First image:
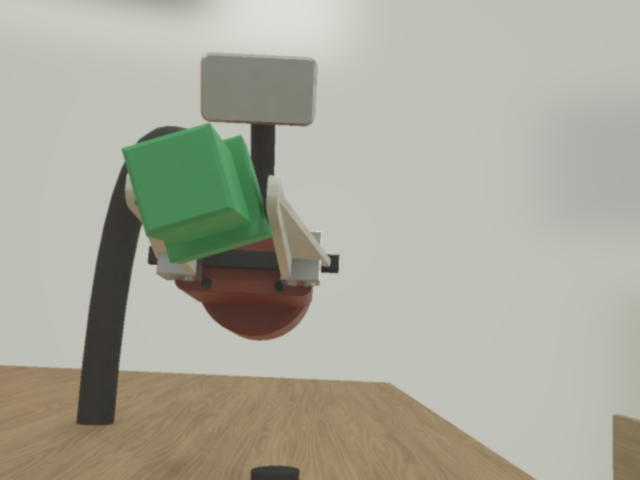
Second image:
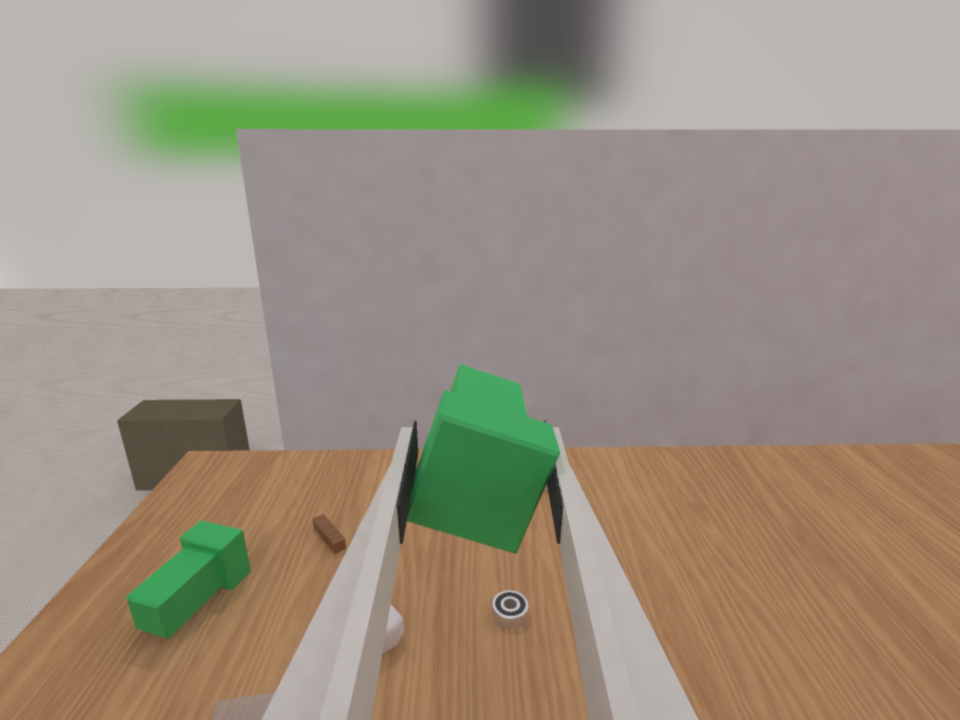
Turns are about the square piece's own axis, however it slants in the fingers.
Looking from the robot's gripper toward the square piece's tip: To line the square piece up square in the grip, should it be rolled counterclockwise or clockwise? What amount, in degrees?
19 degrees counterclockwise
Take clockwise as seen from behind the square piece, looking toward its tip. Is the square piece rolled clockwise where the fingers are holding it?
yes
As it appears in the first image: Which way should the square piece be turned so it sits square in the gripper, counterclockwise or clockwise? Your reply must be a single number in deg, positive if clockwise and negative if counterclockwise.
19
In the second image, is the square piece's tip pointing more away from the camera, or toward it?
away
